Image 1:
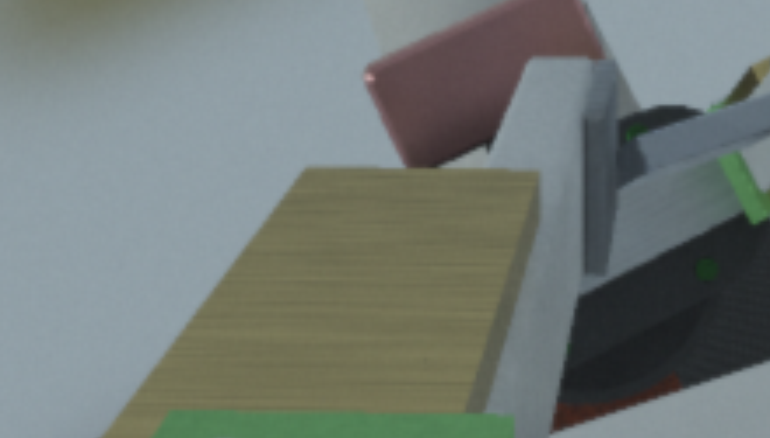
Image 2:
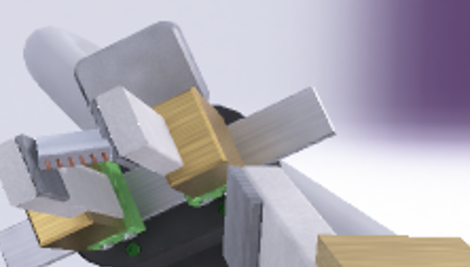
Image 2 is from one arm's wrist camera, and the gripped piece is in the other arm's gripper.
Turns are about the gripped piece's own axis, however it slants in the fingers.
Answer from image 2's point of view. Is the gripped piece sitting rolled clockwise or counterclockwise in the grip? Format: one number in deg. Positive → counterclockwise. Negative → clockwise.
-20
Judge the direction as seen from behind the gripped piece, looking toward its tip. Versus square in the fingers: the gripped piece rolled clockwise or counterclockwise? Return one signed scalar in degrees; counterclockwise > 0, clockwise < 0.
20
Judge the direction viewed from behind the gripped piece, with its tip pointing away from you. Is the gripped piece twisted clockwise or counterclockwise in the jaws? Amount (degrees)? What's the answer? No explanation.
20° counterclockwise
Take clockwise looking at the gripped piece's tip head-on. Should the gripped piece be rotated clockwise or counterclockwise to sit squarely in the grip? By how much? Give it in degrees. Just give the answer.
20° counterclockwise
